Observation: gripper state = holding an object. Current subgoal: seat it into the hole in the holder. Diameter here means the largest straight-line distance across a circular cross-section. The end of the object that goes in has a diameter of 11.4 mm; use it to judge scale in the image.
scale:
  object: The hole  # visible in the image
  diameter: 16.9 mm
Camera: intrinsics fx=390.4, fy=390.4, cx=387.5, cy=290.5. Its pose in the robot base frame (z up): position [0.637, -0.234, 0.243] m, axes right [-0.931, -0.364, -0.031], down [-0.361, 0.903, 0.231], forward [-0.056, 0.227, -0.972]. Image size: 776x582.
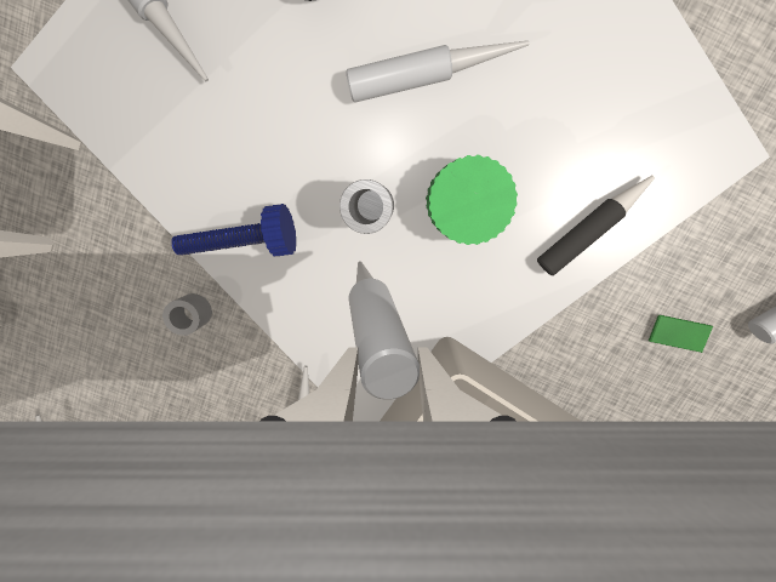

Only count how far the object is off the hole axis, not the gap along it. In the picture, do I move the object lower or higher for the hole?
Move it higher in the picture.
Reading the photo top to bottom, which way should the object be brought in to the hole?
Toward the top
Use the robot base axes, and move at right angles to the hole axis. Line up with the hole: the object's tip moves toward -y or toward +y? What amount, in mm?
26.3 mm -y
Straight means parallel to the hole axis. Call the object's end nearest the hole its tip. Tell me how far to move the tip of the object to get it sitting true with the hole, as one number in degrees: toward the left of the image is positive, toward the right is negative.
-11°
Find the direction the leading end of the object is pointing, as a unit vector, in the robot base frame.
[0.23, -0.08, -0.97]
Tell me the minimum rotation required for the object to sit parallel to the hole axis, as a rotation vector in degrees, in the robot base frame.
[5, 13, 0]
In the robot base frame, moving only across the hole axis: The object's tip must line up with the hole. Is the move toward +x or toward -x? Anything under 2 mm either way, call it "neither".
+x
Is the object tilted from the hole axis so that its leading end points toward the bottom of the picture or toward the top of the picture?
up
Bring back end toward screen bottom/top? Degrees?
Toward screen top, 9°
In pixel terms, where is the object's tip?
[360, 263]
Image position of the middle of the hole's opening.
[365, 206]
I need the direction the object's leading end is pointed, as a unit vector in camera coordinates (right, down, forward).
[-0.15, -0.38, 0.91]
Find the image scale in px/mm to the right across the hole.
2.1
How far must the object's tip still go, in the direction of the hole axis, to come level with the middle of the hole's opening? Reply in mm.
Can't tell exactly from nearly end-on: roughly 0 to 17 mm. A look from the side would settle it.
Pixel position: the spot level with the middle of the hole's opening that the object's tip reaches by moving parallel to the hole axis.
[360, 262]
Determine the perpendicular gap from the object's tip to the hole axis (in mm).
27.2
